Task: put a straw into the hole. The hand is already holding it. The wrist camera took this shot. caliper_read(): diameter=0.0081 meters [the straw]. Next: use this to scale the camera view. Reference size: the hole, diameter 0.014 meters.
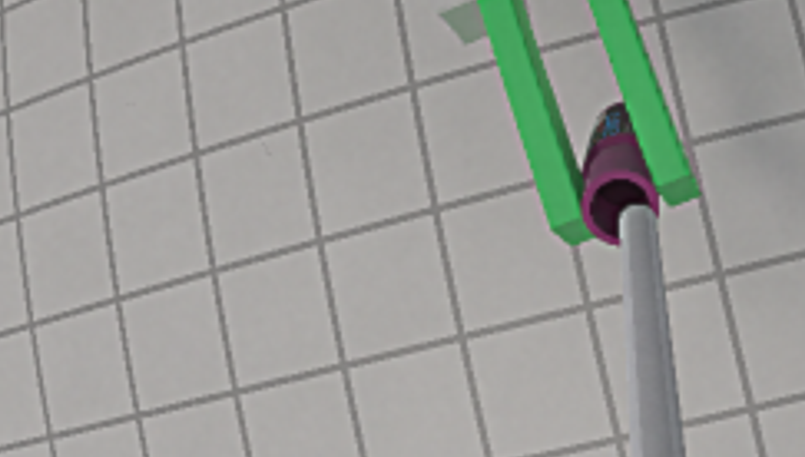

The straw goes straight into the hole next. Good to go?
Not yet. Tilt the straw's tail end 8° up in the image, pivoting on its tip. Shift the straw 4 mm left. Then slide it straight in.
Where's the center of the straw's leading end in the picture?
[638, 222]
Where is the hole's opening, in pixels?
[620, 208]
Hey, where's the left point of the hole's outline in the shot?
[589, 209]
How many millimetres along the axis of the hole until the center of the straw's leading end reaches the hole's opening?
Unclear from nearly end-on: roughly 6 to 33 mm. A look from the side would help.
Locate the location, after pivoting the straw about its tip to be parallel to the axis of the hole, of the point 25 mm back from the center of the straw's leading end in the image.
[637, 254]
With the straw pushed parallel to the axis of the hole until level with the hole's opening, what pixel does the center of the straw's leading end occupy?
[638, 208]
